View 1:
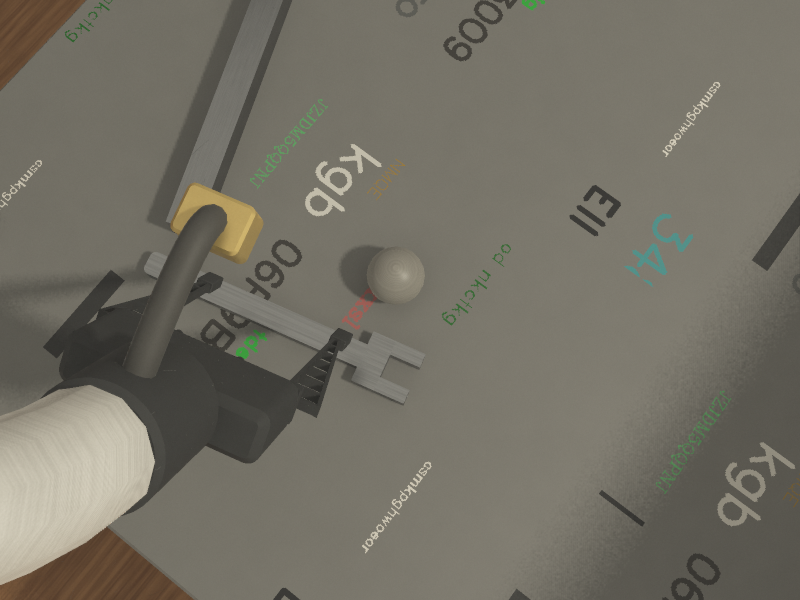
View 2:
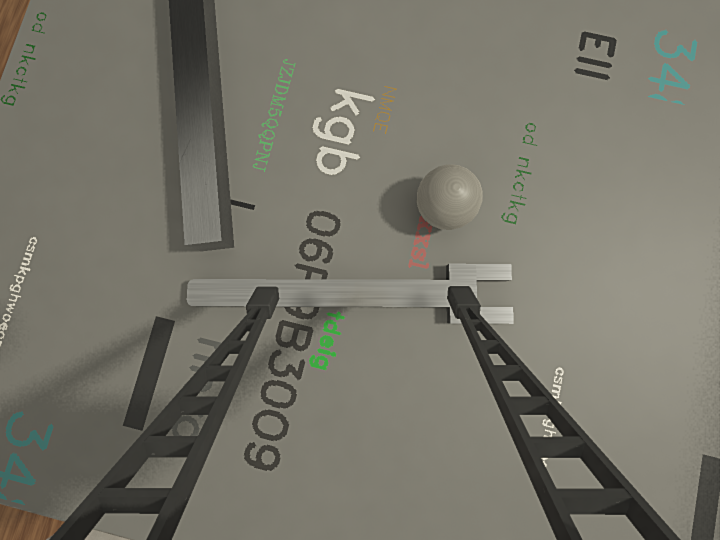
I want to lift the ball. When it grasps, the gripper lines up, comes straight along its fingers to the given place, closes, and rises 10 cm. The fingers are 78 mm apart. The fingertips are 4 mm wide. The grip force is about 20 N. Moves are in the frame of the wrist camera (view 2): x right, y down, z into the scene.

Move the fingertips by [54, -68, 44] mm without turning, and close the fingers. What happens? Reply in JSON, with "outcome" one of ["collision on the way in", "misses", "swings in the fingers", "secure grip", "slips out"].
{"outcome": "slips out"}

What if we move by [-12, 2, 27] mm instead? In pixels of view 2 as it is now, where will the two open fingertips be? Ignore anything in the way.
[266, 294] and [412, 294]

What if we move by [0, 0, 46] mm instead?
[295, 288] and [429, 288]

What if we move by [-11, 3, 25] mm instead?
[267, 295] and [415, 294]

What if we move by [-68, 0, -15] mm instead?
[112, 295] and [295, 294]

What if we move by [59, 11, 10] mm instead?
[403, 313] and [563, 313]

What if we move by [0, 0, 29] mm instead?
[290, 289] and [435, 289]

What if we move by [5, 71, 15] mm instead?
[295, 432] and [450, 432]
